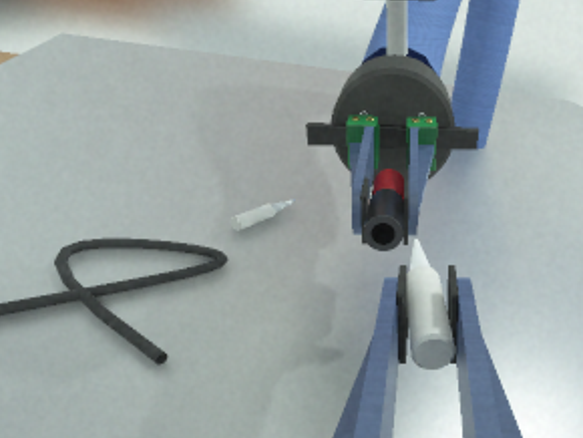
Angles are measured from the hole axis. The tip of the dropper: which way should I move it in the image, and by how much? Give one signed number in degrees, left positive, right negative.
-3°
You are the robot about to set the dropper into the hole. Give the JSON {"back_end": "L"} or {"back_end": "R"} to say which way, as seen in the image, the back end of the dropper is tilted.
{"back_end": "R"}
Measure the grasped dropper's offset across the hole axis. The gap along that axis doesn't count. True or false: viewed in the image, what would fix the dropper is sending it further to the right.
False
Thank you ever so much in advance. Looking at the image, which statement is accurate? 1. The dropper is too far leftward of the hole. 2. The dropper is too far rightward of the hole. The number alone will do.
2
